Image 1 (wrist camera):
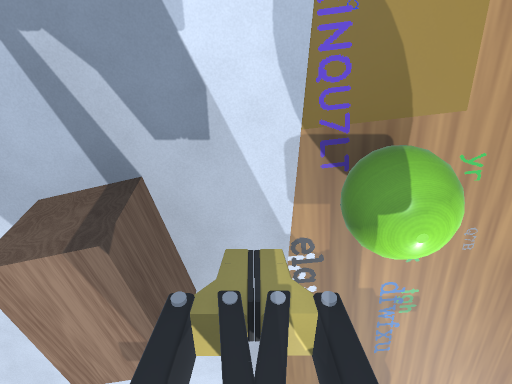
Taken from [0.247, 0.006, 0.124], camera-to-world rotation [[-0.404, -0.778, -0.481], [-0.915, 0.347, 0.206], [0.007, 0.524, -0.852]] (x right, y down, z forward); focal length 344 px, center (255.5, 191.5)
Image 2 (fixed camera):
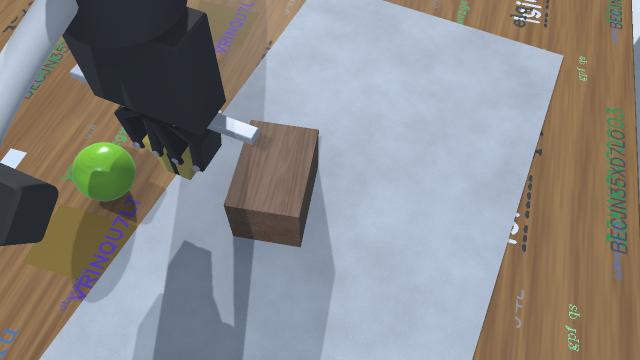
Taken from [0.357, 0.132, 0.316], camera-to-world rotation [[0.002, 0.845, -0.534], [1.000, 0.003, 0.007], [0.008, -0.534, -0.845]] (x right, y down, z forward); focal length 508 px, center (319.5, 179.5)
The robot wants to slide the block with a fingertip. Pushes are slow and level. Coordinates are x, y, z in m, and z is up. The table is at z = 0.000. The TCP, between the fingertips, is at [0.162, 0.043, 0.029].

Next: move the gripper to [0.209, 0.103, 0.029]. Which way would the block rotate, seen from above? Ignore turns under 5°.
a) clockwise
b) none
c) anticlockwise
c

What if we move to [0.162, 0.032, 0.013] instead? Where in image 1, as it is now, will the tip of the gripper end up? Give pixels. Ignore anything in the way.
[277, 234]

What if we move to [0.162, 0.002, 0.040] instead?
[368, 255]

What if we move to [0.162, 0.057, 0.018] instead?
[222, 261]

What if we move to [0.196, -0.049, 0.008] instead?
[471, 66]
